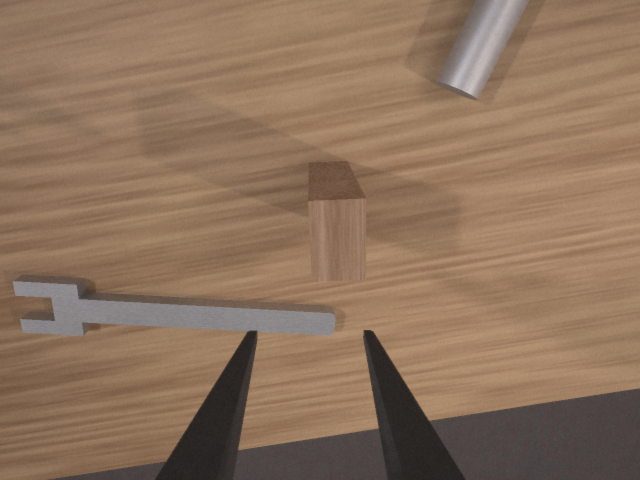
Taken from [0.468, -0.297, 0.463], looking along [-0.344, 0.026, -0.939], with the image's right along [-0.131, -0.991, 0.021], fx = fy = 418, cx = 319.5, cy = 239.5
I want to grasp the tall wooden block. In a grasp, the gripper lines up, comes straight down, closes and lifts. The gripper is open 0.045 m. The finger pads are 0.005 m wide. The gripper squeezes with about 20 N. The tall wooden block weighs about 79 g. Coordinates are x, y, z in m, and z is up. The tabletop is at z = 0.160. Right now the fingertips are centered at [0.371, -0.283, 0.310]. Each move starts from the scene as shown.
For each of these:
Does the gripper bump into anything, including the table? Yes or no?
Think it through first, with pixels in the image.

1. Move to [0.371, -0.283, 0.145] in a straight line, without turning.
Path of the gripper's tip: [310, 333] to [310, 218]
Height above the table: 0.150 m to -0.015 m
After 0.072 m, a finger hits the tall wooden block at [354, 280].
Answer: Yes

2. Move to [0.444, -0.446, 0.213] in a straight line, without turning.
Path of the gripper's tip: [310, 333] to [574, 94]
Height above the table: 0.150 m to 0.053 m
Nothing is in the way.
Answer: No

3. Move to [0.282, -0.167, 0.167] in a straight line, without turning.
Path of the gripper's tip: [310, 333] to [186, 346]
Height above the table: 0.150 m to 0.007 m
Nothing is in the way.
Answer: No
